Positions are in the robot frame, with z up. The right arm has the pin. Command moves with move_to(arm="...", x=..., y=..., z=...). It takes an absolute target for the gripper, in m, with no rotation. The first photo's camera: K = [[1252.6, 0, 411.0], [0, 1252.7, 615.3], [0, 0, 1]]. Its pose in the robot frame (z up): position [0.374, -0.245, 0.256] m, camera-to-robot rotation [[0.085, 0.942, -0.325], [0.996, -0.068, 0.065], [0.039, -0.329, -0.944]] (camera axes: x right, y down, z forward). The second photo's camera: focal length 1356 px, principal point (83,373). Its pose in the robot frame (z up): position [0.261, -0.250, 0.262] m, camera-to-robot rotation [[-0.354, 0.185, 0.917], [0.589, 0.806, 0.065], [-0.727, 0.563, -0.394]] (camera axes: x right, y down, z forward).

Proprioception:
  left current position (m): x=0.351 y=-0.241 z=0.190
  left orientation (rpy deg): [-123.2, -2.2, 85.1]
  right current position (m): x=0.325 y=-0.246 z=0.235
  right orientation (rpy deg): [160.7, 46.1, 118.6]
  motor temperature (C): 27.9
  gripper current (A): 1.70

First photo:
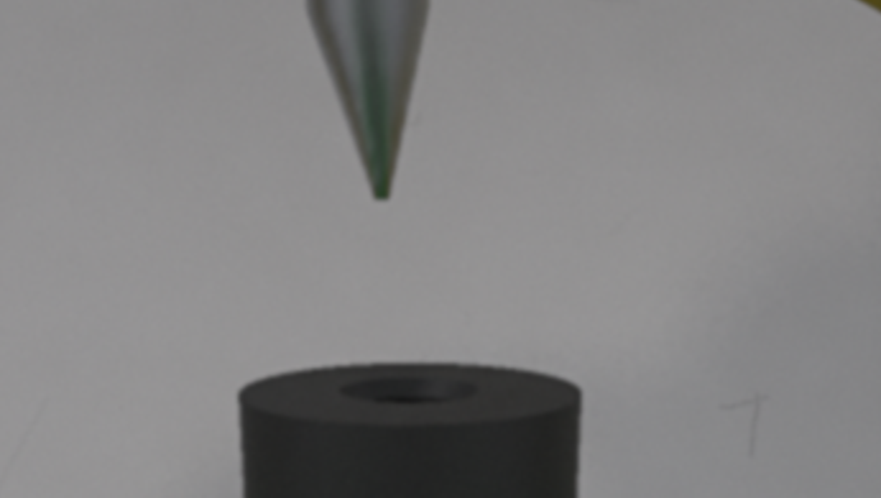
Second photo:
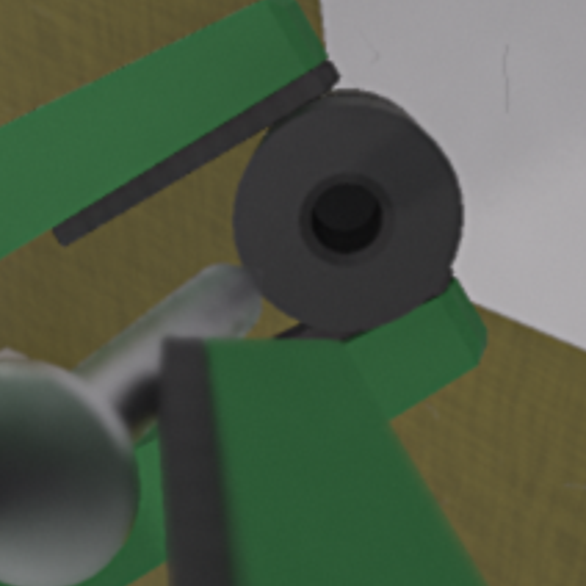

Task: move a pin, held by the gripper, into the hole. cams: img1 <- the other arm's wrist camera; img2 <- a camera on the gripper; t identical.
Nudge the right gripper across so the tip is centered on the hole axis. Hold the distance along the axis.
move_to(arm="right", x=0.321, y=-0.244, z=0.230)
